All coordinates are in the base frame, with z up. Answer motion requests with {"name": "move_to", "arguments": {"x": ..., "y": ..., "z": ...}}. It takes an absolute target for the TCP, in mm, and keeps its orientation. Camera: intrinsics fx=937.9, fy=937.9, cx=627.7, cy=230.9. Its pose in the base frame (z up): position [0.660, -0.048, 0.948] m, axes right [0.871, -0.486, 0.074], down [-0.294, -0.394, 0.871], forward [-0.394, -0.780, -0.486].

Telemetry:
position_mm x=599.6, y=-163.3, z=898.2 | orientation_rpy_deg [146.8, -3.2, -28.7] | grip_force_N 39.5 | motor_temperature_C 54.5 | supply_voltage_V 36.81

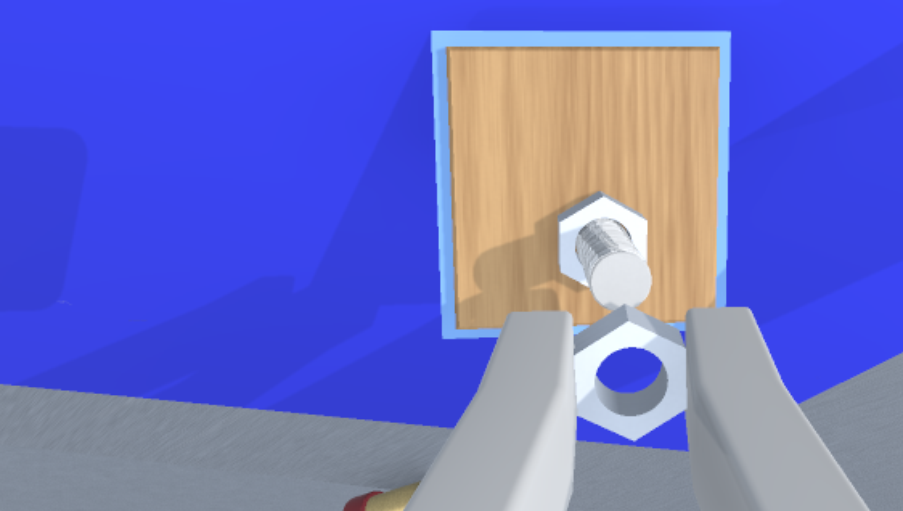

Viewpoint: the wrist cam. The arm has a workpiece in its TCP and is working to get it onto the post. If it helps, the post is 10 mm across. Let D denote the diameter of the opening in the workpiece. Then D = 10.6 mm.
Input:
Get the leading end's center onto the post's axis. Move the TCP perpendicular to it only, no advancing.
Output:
{"name": "move_to", "arguments": {"x": 603.2, "y": -156.8, "z": 889.2}}
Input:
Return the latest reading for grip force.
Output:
39.5 N
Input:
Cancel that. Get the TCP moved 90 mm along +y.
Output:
{"name": "move_to", "arguments": {"x": 599.6, "y": -73.3, "z": 898.2}}
